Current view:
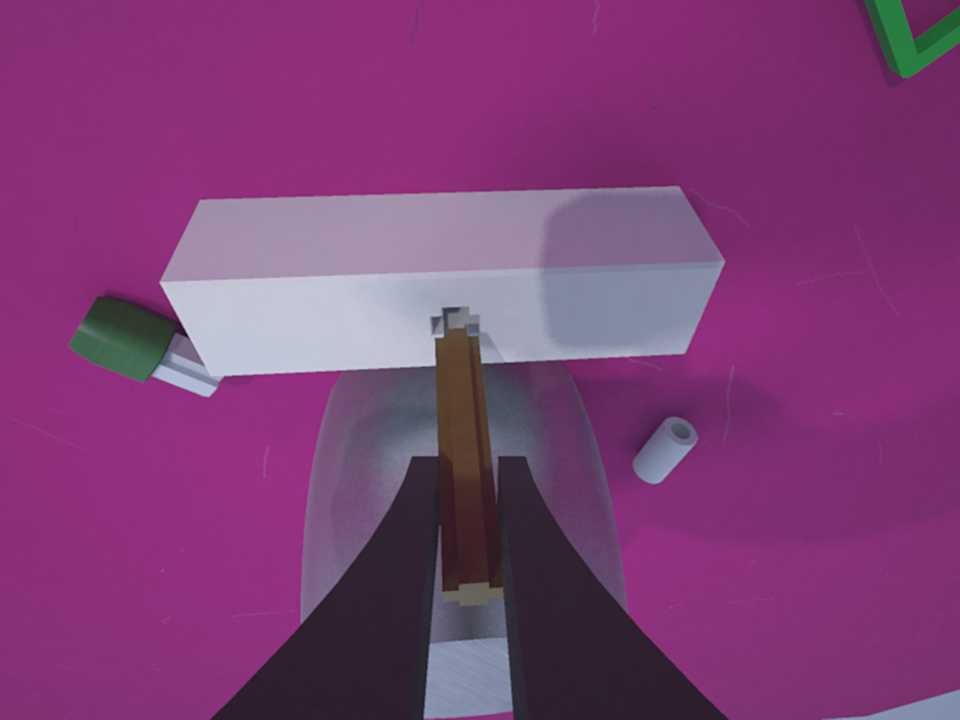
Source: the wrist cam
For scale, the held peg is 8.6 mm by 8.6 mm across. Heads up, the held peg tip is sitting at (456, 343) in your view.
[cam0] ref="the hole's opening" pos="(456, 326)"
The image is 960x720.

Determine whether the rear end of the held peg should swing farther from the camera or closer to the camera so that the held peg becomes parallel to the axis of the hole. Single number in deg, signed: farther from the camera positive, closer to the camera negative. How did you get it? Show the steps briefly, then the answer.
Tip at (456, 343)
30 mm back along its center line: (465, 477)
If it were straight, that would be at (466, 477)
The difference has a component of 0.2 px farther from the camera
At about 3.18 px/mm, that's 0.2 / 3.18 = 0.1 mm
Its rear end leans asin(0.1 / 30) = 0° that way
Answer: 0

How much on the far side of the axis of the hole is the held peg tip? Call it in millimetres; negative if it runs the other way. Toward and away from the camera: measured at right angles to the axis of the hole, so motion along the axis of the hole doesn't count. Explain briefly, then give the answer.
Tip at (456, 343), hole at (456, 326)
Gap along the axis ≈ 5.5 mm
Pushed straight in, it lands at (455, 324)
Its miss has a component of 1.6 px closer to the camera
Scale that way ≈ 3.53 px/mm
Offset = 1.6 / 3.53 = 0.5 mm
Answer: -0.5
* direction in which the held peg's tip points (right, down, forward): [-0.08, -0.74, 0.66]
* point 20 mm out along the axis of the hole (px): (461, 402)
